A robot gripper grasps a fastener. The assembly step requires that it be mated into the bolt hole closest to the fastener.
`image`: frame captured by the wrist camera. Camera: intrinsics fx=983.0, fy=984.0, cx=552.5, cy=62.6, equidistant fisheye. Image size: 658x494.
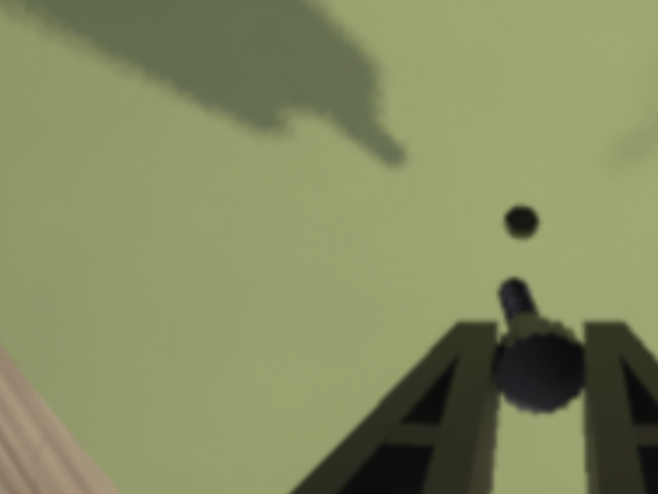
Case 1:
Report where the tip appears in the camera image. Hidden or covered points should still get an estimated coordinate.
[513, 291]
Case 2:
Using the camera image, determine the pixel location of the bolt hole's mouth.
[521, 222]
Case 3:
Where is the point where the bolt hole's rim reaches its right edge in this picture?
[539, 224]
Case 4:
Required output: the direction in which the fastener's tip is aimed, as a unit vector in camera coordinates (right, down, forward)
[-0.17, -0.16, 0.97]
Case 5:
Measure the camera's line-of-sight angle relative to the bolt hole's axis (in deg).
18 degrees
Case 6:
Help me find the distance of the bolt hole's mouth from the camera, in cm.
13.7 cm
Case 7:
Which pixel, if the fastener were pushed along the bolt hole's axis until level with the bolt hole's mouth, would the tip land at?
[519, 237]
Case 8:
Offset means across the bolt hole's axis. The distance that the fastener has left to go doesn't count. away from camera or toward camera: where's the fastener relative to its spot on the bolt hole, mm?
away from camera, 2 mm
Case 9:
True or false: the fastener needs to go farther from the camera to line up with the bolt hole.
False
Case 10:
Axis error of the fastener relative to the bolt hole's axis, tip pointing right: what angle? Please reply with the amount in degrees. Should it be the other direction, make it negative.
-10
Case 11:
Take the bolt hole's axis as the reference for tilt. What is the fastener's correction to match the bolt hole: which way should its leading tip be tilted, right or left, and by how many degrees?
Right, 10 degrees
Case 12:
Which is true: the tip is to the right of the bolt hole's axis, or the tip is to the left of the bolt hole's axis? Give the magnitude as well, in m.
0.000 m
